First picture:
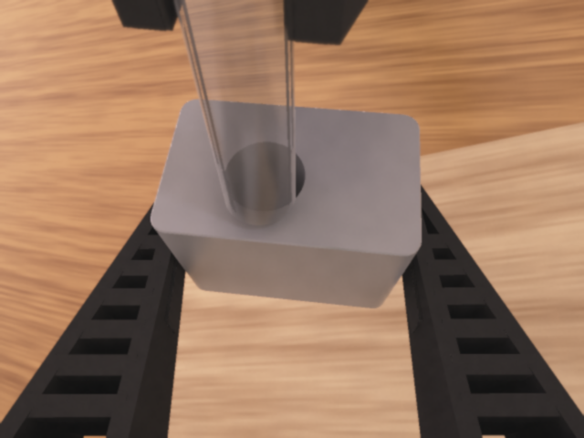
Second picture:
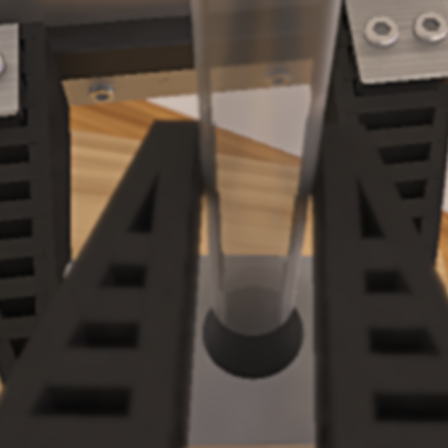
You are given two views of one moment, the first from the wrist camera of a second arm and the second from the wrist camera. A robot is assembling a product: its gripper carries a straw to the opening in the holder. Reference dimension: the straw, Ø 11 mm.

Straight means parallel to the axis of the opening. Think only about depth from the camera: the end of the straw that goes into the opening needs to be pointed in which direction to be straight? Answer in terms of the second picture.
Toward the camera
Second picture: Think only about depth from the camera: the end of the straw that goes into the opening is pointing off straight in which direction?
Away from the camera
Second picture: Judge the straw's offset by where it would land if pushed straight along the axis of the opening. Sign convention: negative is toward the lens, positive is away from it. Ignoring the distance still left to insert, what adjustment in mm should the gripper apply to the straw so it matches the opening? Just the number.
-4.5
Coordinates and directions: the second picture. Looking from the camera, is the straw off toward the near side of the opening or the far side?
Far side
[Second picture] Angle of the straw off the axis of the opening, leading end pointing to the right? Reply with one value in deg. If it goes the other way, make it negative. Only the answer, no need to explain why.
0
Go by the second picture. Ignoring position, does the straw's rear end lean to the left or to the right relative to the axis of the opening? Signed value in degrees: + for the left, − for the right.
0
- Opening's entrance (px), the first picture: [264, 175]
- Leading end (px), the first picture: [260, 194]
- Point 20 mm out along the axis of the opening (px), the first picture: [252, 88]
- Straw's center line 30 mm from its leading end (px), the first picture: [236, 13]
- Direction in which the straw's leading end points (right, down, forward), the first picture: [0.01, 0.53, 0.85]
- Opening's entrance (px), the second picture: [253, 331]
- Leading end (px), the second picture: [252, 295]
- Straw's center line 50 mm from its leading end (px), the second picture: [262, 72]
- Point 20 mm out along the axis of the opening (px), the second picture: [254, 253]
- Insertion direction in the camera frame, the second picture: [-0.03, 0.56, 0.83]
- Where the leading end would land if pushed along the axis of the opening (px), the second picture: [252, 300]
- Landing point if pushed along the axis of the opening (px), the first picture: [261, 199]
